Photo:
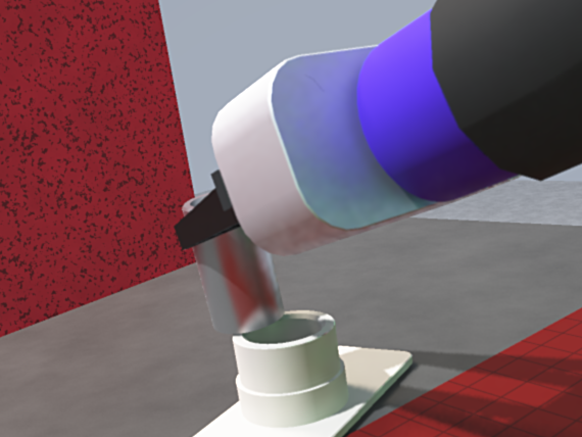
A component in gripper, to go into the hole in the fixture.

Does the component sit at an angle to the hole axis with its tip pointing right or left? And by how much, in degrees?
Right, 4°

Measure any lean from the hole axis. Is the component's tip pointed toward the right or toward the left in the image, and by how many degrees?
Toward the right, 4°

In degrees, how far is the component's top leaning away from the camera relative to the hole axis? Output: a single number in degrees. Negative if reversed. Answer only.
-2

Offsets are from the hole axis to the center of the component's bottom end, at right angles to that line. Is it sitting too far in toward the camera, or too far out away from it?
Too far out away from it

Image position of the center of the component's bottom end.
(249, 318)

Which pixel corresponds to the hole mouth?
(283, 328)

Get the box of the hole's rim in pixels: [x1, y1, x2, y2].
[246, 314, 321, 342]

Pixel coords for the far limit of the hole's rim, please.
(281, 316)

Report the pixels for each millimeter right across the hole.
2.0

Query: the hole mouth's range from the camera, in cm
39.4 cm

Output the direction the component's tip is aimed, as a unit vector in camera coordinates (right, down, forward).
[0.17, 0.92, 0.37]

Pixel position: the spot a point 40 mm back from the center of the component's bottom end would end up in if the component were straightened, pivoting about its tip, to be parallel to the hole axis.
(236, 242)

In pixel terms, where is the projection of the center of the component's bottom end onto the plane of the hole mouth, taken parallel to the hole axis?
(250, 323)
